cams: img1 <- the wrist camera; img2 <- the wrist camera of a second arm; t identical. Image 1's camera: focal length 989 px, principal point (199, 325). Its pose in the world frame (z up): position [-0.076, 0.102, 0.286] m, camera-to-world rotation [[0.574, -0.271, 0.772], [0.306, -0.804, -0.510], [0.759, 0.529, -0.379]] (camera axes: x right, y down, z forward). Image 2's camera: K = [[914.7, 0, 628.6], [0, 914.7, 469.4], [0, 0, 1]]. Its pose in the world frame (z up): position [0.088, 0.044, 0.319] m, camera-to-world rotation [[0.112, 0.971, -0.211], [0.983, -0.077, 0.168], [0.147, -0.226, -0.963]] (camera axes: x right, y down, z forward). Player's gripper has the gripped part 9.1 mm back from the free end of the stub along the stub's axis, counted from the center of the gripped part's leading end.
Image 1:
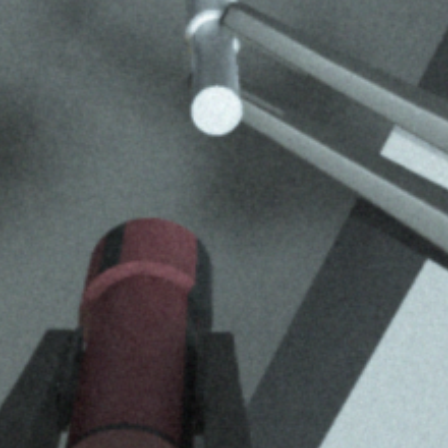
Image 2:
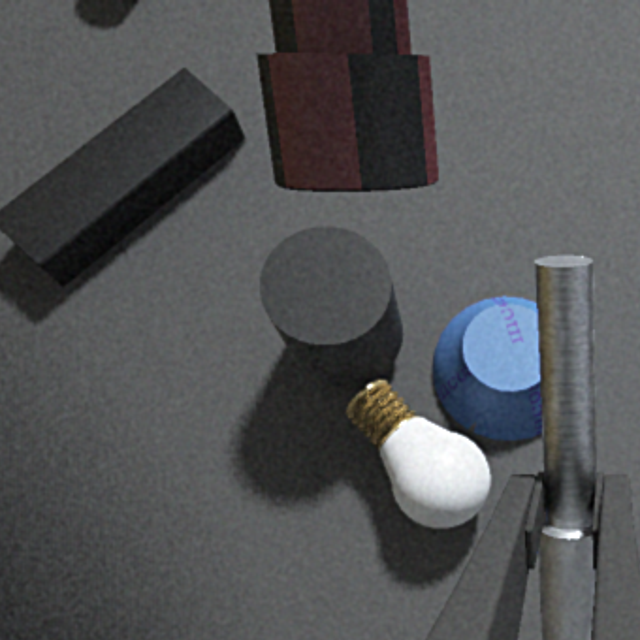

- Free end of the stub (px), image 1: (216, 111)
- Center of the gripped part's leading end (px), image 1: (151, 273)
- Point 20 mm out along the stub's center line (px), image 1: (219, 168)
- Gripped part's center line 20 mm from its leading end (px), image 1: (142, 349)
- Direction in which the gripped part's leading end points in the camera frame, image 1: [0.01, -0.52, 0.85]
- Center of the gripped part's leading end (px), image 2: (358, 183)
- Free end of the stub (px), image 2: (564, 261)
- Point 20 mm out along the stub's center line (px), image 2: (558, 77)
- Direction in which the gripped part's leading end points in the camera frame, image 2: [-0.01, 0.92, 0.40]
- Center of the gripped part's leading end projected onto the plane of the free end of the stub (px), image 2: (368, 264)
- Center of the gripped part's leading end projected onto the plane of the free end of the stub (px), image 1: (153, 243)
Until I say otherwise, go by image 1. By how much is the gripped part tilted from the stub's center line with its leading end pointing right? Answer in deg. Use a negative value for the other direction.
1
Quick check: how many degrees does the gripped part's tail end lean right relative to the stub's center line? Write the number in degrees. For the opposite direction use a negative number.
-1
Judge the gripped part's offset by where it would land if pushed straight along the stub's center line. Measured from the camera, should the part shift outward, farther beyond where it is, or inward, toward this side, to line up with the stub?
Inward
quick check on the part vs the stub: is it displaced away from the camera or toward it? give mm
away from the camera, 21 mm
